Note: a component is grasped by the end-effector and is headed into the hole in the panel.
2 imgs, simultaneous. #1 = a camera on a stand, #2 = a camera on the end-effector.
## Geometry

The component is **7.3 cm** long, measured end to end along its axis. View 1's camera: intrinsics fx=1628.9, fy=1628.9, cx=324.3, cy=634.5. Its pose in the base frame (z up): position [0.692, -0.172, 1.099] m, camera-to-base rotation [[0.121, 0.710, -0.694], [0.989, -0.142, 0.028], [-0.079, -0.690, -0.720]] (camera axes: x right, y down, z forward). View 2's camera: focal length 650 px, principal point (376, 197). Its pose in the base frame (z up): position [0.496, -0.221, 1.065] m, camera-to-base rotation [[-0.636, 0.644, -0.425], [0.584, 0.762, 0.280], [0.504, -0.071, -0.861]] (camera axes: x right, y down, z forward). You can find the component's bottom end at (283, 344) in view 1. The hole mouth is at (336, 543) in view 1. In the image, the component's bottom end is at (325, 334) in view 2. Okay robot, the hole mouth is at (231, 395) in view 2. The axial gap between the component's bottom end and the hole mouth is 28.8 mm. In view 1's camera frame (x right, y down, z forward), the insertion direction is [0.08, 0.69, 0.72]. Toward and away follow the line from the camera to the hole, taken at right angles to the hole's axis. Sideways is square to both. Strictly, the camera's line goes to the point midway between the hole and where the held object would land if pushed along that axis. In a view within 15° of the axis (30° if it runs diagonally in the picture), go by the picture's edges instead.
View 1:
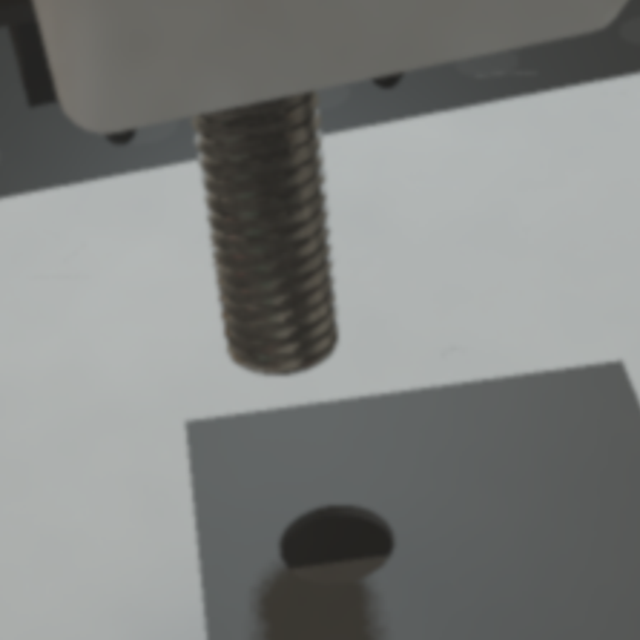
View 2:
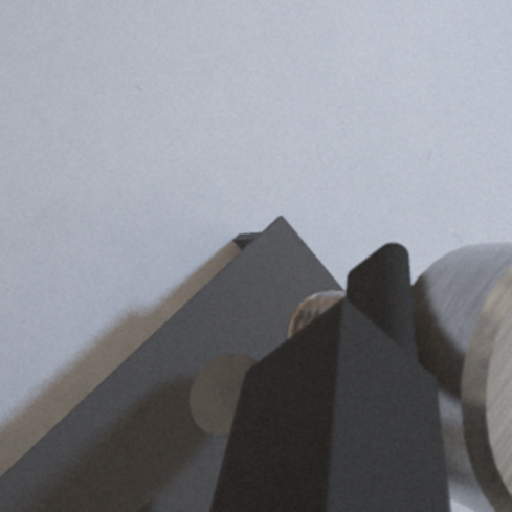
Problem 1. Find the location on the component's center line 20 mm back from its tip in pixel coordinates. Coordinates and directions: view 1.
(271, 242)
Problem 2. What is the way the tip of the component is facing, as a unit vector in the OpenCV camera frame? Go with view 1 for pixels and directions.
[0.08, 0.71, 0.70]
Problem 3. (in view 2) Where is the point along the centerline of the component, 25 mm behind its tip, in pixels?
(385, 347)
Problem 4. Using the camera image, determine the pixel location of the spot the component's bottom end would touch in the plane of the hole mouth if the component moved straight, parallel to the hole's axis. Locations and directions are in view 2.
(277, 322)
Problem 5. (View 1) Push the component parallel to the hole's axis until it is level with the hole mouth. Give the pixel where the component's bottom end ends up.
(298, 472)
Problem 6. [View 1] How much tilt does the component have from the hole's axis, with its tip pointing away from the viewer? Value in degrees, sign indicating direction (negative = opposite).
-1
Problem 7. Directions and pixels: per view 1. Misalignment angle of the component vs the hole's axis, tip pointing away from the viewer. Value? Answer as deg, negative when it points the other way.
-1
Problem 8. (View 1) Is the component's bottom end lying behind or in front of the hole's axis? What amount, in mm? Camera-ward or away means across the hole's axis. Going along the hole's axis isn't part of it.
20.2 mm behind
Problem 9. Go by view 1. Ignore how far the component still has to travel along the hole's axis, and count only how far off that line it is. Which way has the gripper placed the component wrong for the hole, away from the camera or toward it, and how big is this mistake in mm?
Away from the camera, 20.2 mm.
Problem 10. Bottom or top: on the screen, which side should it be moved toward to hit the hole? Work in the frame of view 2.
bottom
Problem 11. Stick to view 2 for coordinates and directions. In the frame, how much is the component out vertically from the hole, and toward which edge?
20.6 mm, toward the top edge
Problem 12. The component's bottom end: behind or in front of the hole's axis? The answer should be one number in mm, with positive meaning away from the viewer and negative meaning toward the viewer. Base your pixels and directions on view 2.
3.5
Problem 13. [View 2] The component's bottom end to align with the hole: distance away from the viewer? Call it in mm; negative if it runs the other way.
-3.5
